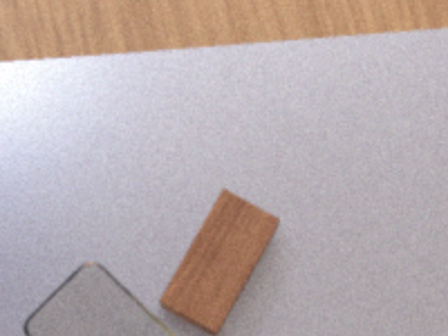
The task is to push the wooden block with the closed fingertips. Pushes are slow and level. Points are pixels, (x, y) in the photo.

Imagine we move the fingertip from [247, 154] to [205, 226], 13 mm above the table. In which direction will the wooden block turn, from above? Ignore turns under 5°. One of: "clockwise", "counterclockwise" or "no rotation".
counterclockwise
